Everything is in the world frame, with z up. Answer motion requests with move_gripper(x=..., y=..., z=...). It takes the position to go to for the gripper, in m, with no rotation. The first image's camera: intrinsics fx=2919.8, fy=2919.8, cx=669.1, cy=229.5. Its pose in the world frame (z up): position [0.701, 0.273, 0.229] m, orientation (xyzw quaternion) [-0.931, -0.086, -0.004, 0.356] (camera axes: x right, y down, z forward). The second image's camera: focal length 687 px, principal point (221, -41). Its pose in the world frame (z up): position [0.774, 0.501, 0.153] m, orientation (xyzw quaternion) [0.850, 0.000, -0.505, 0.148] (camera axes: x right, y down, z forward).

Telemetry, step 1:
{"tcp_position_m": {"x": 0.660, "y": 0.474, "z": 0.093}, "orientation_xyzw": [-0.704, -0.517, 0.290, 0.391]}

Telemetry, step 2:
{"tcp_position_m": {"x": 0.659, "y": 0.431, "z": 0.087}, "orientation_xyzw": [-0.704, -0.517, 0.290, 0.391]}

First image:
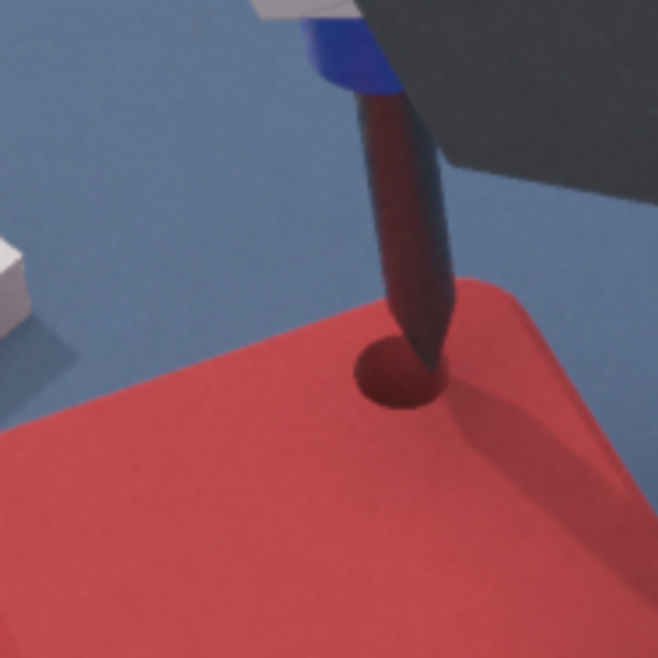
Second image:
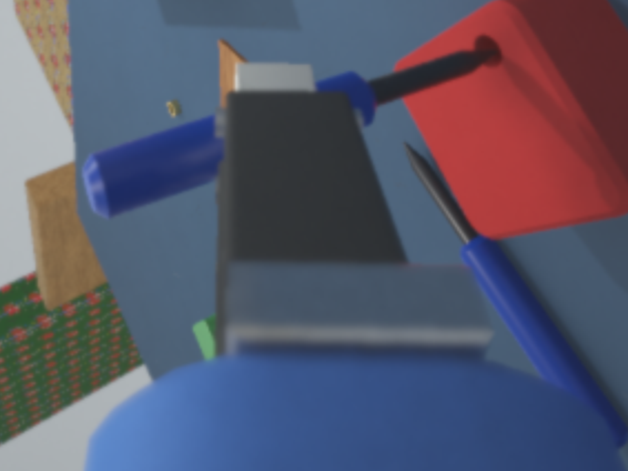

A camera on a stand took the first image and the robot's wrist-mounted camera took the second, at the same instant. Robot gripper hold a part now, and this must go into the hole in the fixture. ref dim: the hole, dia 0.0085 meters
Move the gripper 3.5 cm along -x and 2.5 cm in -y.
move_gripper(x=0.624, y=0.406, z=0.087)
